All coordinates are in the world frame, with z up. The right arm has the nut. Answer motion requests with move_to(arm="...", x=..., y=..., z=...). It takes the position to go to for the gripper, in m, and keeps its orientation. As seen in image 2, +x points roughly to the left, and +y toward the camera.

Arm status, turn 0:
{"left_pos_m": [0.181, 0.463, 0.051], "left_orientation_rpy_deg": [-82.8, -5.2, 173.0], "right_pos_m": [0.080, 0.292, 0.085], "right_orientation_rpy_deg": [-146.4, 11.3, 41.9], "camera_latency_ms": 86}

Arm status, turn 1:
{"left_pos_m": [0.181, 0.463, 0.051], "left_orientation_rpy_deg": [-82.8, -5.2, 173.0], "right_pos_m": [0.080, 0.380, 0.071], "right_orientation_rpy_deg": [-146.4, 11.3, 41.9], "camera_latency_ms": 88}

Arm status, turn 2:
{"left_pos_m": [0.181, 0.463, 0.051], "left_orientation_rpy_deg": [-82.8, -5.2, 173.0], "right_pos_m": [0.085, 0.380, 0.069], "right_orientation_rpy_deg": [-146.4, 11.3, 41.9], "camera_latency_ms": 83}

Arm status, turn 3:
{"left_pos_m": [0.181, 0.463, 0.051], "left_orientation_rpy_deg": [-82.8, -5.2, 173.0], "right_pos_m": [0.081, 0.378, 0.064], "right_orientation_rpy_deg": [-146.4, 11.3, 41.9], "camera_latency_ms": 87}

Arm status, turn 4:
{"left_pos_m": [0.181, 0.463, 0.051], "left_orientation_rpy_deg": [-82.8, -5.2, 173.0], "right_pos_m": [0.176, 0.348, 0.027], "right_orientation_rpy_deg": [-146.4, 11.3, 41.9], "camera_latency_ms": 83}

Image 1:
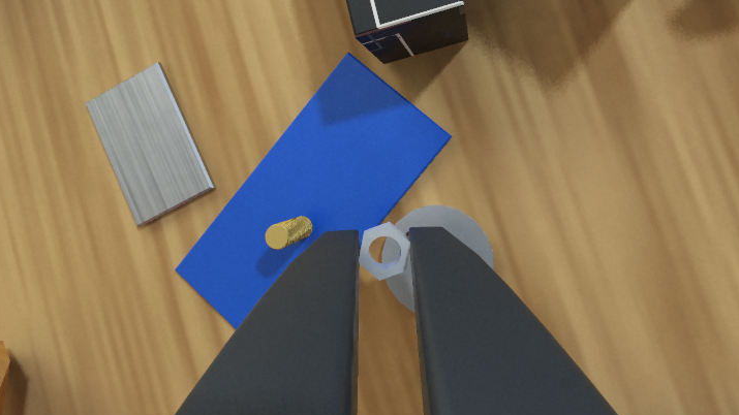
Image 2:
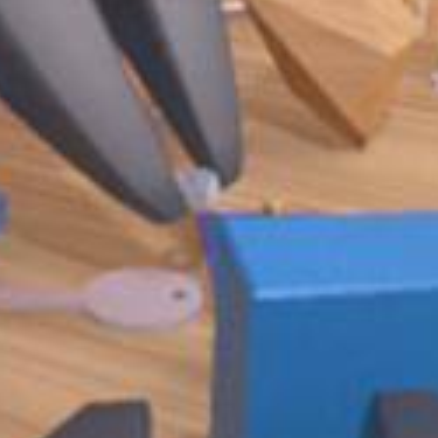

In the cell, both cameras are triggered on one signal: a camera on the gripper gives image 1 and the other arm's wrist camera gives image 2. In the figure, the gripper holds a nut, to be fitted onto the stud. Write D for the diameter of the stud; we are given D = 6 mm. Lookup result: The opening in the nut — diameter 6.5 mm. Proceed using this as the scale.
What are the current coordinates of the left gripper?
[0.181, 0.463, 0.051]
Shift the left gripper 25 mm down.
move_to(arm="left", x=0.181, y=0.463, z=0.026)
